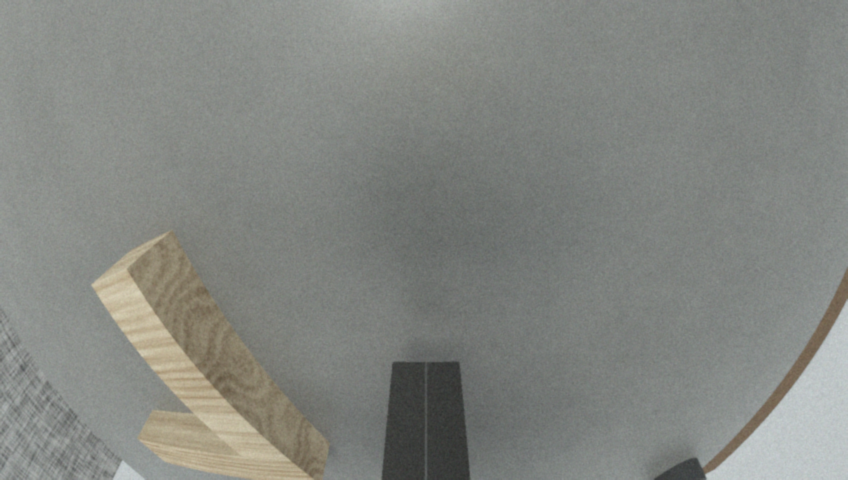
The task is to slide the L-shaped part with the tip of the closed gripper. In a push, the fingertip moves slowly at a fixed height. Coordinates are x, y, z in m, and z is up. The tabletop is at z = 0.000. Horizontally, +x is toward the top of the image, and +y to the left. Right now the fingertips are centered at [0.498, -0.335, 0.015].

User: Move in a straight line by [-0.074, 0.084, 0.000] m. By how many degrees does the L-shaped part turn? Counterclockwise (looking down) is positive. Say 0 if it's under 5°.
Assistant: -21
